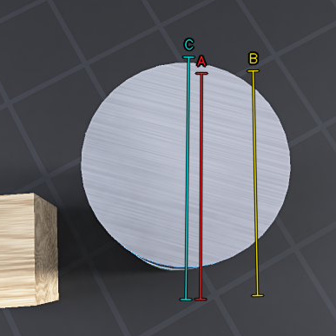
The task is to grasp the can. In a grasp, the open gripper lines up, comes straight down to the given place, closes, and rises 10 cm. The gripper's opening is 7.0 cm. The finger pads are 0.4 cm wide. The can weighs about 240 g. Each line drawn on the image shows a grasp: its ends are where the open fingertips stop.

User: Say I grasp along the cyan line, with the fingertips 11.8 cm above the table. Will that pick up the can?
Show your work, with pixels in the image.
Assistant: Open fingertips: (185, 299) and (188, 57)
Way in: clear.
The fingers overlap it by 1.6 cm from their tips.
Width at the pads: 5.2 cm
Once gripped, the pads press on it head-on.
Weight: about 240 g
Center of mass: (178, 199), 0.1 cm horizontally from the middle of where it's gripped
The pads can hold that.
Answer: Yes.
